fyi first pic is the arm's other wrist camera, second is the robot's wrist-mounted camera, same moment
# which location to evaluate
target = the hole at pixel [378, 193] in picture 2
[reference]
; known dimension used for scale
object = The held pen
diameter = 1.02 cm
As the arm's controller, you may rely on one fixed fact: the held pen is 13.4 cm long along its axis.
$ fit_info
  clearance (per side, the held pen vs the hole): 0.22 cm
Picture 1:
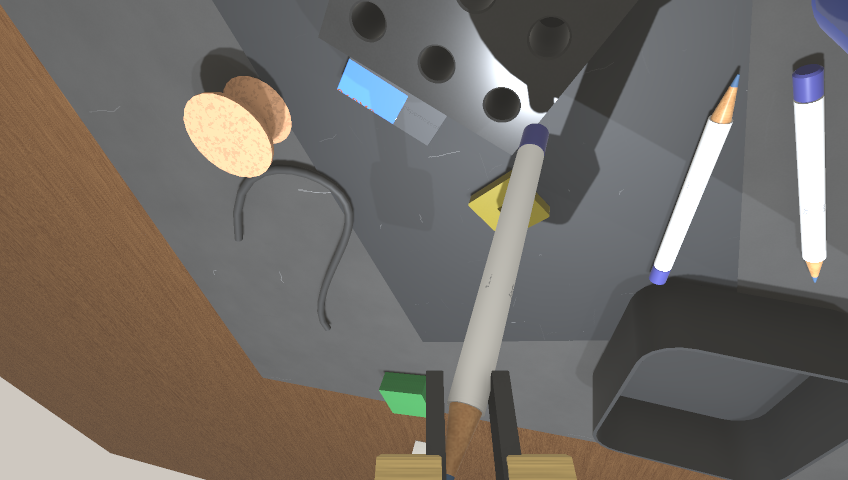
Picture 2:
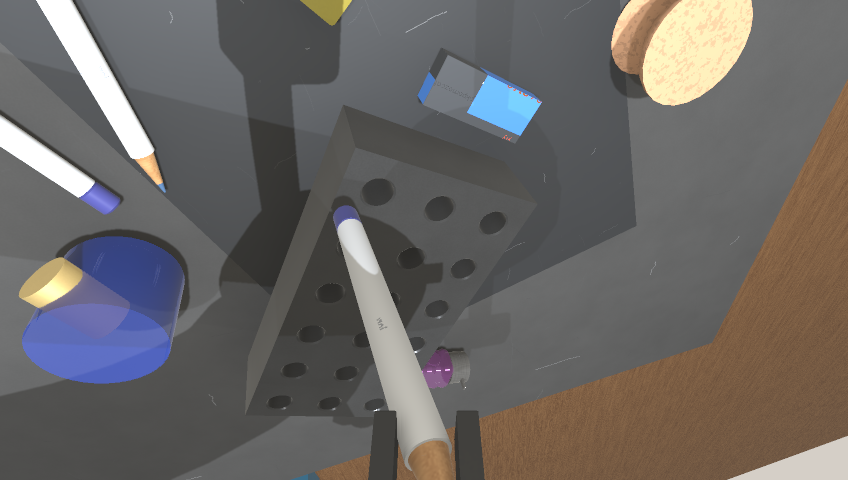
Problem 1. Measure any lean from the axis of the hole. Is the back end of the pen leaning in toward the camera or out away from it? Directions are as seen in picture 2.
toward
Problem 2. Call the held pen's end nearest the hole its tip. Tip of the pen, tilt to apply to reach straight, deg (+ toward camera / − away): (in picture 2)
9°
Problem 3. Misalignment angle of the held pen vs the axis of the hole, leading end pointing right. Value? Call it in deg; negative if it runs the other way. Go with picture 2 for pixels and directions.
-4
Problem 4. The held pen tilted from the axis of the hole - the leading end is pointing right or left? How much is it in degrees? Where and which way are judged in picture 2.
Left, 4°
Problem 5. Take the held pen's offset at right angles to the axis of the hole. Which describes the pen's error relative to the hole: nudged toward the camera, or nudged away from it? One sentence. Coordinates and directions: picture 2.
It's nudged toward the camera.
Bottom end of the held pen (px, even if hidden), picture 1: (536, 132)
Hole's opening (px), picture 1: (501, 105)
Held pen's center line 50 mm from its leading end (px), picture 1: (512, 226)
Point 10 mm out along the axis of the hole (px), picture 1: (498, 116)
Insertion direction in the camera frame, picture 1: [0.26, -0.67, 0.69]
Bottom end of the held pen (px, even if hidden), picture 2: (345, 215)
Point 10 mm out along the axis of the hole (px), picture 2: (382, 206)
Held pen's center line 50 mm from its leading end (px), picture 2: (368, 283)
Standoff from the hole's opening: 15 mm
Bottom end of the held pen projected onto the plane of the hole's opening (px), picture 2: (341, 195)
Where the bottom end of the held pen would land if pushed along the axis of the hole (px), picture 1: (539, 114)
